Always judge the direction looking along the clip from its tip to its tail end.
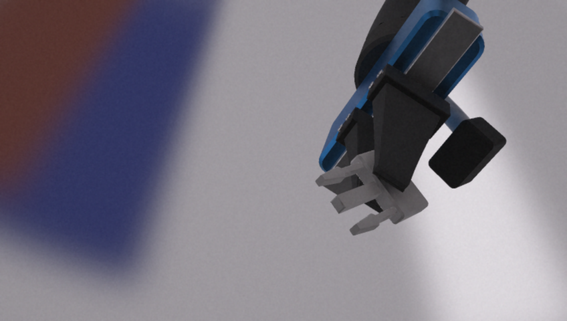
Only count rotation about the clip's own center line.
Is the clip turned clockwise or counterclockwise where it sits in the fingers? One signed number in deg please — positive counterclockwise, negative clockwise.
-7
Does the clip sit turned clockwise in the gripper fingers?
Yes
